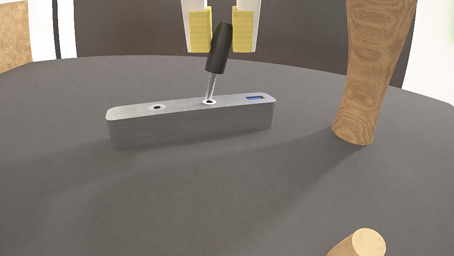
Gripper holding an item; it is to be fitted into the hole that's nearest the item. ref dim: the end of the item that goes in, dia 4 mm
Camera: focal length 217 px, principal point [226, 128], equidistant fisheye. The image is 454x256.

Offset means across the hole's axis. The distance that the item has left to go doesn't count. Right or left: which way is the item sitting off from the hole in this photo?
left
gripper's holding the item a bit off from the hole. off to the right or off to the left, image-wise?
to the left
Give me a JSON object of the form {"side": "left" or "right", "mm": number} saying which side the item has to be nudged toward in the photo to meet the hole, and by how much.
{"side": "right", "mm": 1}
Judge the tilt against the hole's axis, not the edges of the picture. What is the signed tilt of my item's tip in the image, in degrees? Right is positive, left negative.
-11°
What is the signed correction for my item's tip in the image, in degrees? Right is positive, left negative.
11°
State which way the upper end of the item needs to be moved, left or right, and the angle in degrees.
Left, 11 degrees
